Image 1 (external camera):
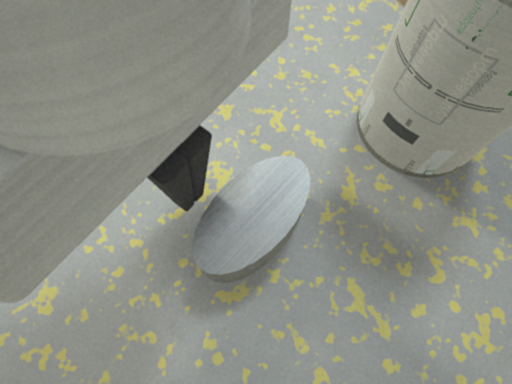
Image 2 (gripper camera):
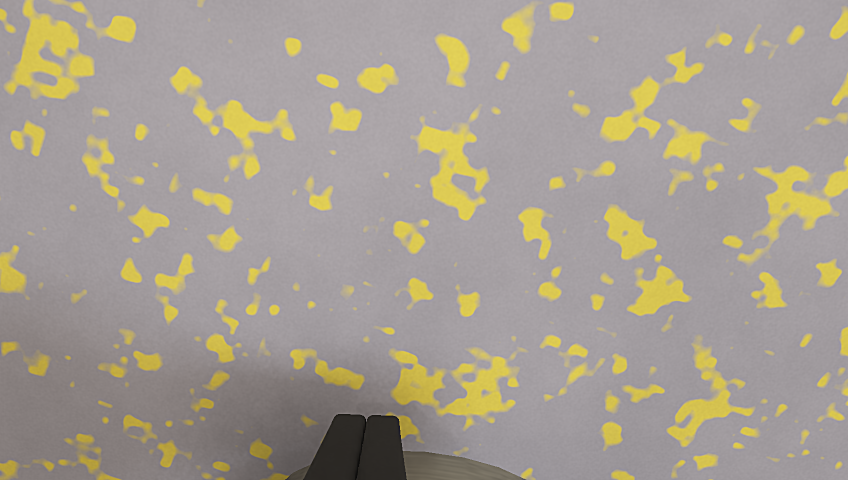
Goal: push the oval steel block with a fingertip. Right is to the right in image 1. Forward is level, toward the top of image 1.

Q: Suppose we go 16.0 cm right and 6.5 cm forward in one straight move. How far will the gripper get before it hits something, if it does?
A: About 1.6 cm
